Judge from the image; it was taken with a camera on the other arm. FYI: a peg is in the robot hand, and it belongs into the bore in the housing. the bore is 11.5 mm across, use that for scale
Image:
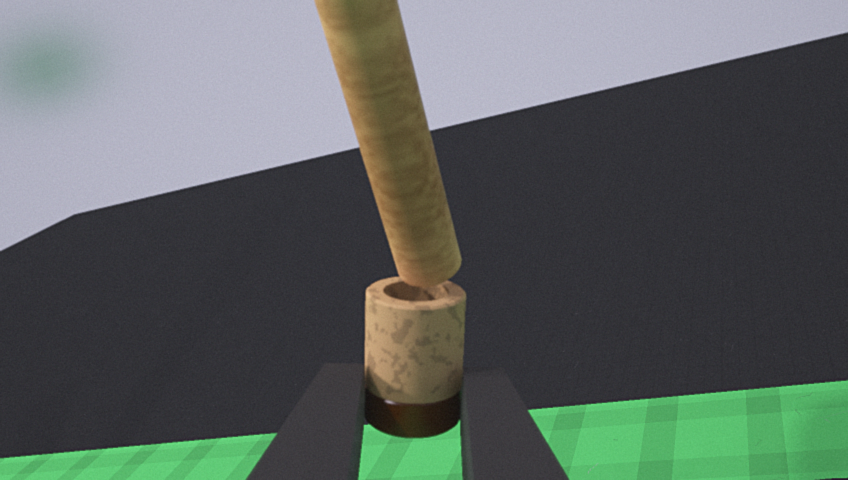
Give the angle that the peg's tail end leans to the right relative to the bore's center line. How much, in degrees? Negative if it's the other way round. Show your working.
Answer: Leading end at (430, 268)
30 mm back along its center line: (390, 122)
If it were straight, that would be at (436, 95)
The difference has a component of 44.3 px to the left
At about 6.26 px/mm, that's 44.3 / 6.26 = 7.1 mm
Its tail end leans asin(7.1 / 30) = 14° that way, so its leading end points to the right
Answer: -14
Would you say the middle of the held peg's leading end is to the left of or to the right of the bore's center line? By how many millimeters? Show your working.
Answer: Leading end at (430, 268), bore at (416, 290)
Gap along the axis ≈ 3.4 mm
Pushed straight in, it lands at (430, 287)
Its miss has a component of 14.0 px to the right
Scale that way ≈ 5.72 px/mm
Offset = 14.0 / 5.72 = 2.4 mm
Answer: right, 2.4 mm
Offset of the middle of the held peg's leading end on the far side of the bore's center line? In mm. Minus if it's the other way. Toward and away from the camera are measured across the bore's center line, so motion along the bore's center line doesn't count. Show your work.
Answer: Leading end at (430, 268), bore at (416, 290)
Gap along the axis ≈ 3.4 mm
Pushed straight in, it lands at (430, 287)
Its miss has a component of 4.0 px further from the camera
Scale that way ≈ 1.82 px/mm
Offset = 4.0 / 1.82 = 2.2 mm
Answer: 2.2
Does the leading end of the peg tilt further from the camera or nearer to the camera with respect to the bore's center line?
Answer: further
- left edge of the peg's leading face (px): (404, 272)
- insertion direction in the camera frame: [-0.03, 0.96, 0.26]
